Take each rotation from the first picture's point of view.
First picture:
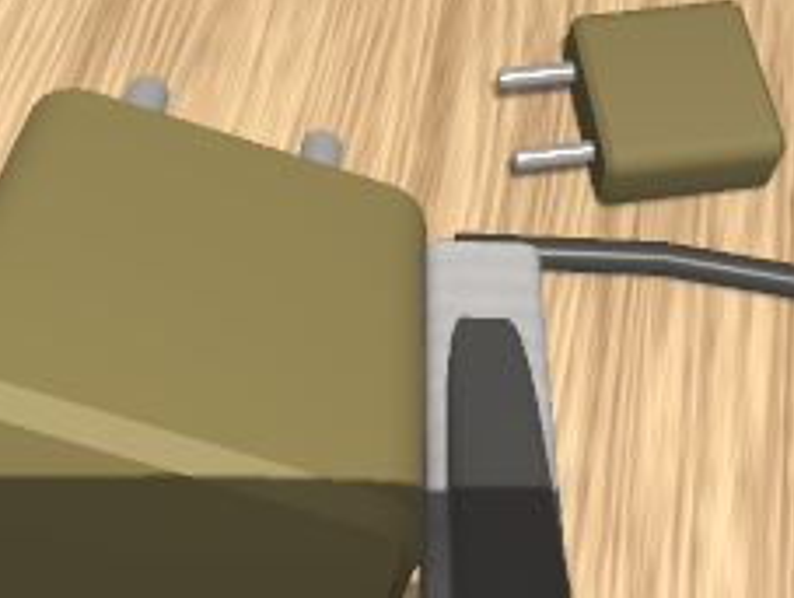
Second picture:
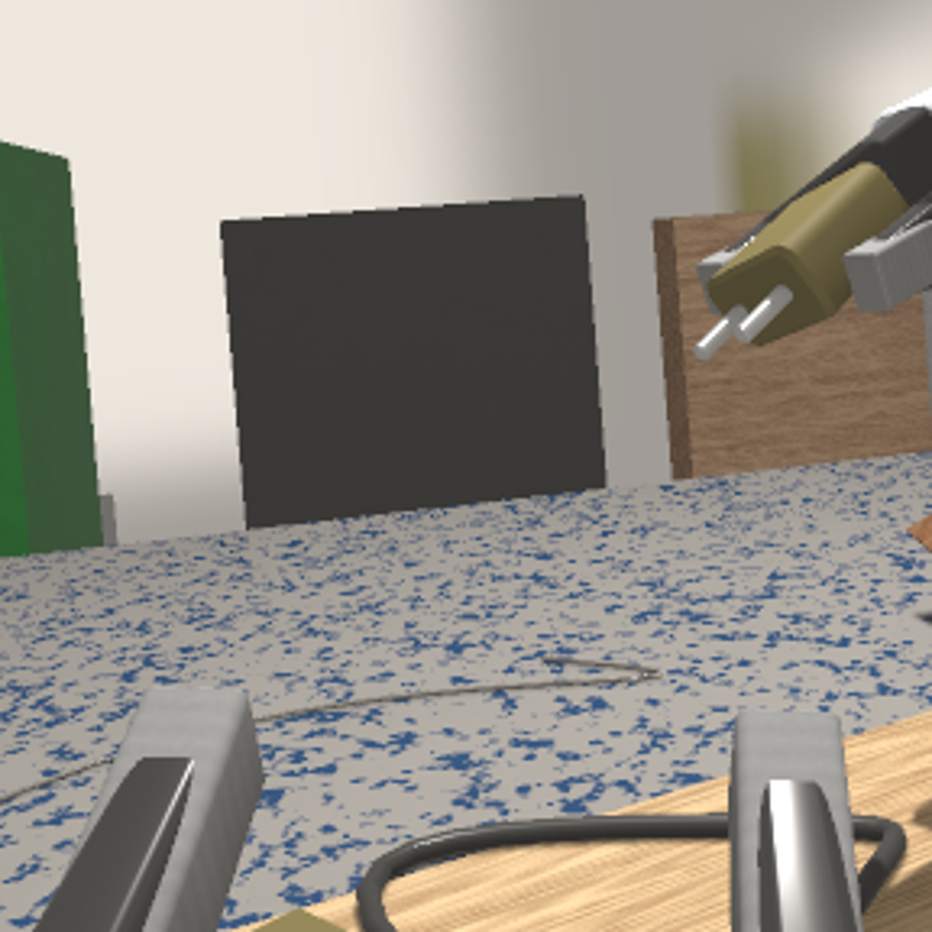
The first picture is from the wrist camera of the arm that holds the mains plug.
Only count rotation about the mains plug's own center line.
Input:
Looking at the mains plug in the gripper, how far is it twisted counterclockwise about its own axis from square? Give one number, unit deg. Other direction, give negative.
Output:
-17
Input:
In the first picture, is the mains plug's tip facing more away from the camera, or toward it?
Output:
Away
